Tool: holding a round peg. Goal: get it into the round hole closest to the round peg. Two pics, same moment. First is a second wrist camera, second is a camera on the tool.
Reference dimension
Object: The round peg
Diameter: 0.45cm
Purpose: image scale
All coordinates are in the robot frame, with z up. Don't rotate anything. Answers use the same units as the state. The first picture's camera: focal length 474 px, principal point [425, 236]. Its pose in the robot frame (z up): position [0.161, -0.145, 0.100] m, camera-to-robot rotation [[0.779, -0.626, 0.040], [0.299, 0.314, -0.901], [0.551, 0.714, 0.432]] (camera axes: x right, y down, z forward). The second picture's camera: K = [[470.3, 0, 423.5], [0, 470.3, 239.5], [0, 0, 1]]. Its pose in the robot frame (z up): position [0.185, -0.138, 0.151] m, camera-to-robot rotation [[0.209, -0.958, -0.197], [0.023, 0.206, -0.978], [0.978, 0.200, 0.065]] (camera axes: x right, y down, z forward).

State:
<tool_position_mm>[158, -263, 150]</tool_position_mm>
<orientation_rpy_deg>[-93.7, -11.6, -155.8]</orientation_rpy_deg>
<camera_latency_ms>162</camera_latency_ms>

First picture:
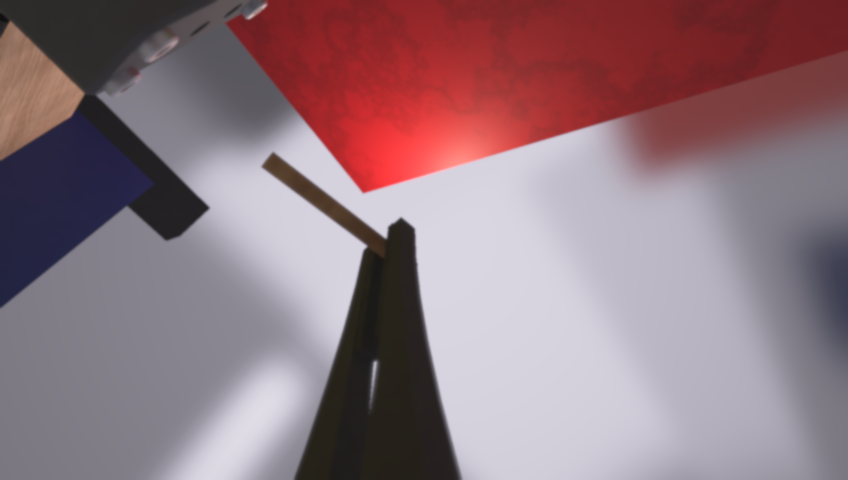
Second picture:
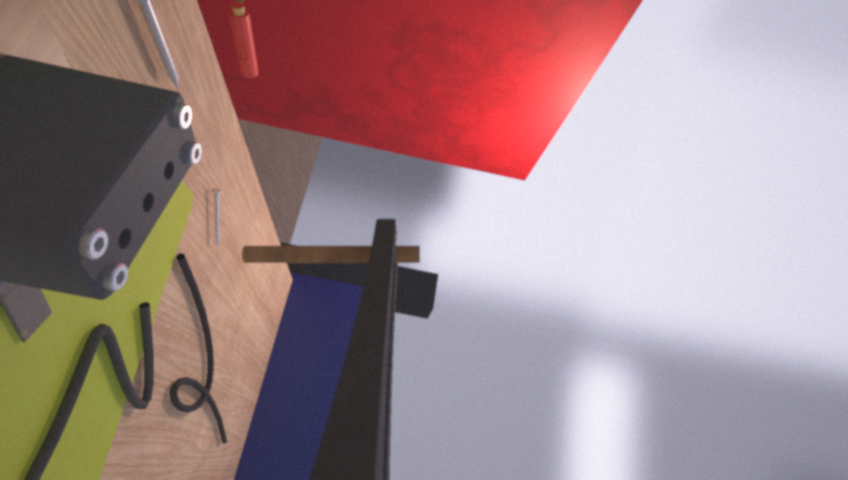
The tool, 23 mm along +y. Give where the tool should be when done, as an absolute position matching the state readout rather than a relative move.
[158, -240, 150]

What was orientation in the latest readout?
[-93.7, -11.6, -155.8]

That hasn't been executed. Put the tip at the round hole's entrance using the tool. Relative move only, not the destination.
[-1, 4, -28]
